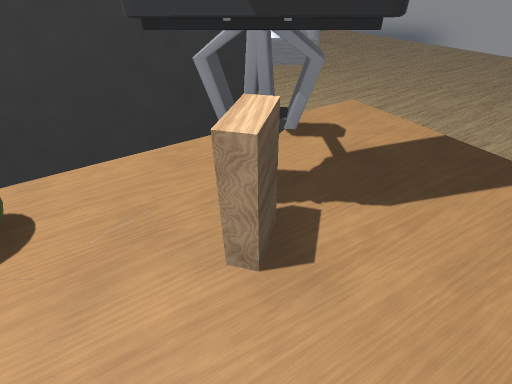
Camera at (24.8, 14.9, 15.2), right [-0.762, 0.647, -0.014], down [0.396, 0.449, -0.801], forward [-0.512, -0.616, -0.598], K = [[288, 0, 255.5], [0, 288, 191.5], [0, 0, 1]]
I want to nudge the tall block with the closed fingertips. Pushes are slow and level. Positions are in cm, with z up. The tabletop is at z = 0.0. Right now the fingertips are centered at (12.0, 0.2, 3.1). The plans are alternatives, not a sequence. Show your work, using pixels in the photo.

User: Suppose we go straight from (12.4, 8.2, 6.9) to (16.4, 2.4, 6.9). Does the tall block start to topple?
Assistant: Center of mass: (251, 185)
Path: (352, 168) to (229, 153)
The push is 6.9 cm up, and the edge of the base is 1.1 cm past the center of mass.
Tipping takes table friction over about 0.2, and most tables have more.
Answer: Yes

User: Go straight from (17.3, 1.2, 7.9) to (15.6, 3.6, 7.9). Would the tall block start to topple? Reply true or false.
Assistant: Center of mass: (251, 185)
Path: (202, 135) to (252, 140)
The push is 7.9 cm up, and the edge of the base is 1.1 cm past the center of mass.
Tipping takes table friction over about 0.1, and most tables have more.
Answer: true
